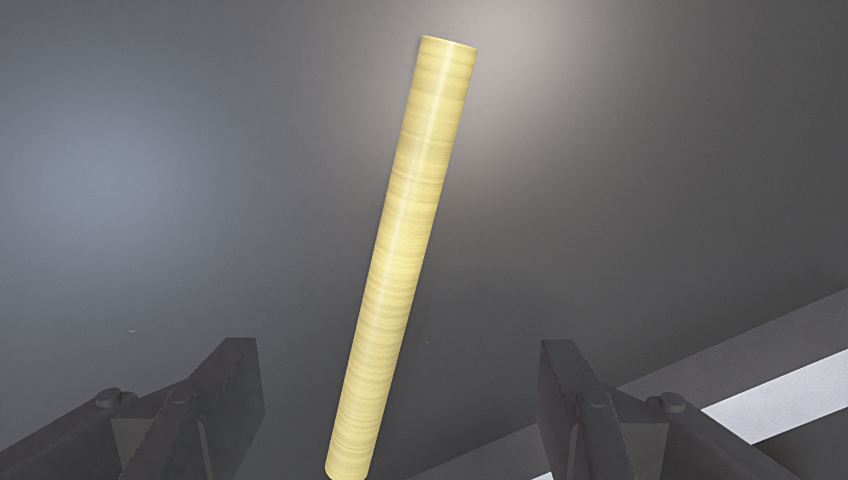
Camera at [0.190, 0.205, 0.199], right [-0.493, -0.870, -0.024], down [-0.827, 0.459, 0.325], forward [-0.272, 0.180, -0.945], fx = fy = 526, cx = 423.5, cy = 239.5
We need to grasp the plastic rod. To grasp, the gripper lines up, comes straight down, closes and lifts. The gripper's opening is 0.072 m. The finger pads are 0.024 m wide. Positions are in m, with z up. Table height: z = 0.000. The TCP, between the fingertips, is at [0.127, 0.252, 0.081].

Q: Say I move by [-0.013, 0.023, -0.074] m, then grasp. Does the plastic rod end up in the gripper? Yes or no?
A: Yes
